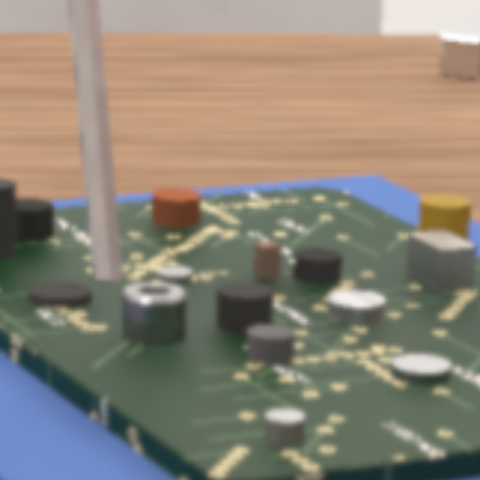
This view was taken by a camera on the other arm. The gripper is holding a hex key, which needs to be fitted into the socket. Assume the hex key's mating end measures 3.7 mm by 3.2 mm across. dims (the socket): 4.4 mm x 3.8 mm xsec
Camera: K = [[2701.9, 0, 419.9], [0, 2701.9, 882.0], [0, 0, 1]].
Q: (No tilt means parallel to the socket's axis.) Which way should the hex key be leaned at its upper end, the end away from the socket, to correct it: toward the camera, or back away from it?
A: Toward the camera
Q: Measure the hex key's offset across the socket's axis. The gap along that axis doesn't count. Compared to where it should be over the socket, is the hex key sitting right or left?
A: left
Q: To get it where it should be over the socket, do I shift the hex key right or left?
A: right
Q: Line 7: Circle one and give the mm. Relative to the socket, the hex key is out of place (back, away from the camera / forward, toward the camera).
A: Back, away from the camera, 2.0 mm
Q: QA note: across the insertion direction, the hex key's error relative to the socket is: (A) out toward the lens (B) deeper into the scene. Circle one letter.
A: B
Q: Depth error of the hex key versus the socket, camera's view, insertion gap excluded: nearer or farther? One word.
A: farther
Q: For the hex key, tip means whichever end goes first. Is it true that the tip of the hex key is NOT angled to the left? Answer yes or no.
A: yes
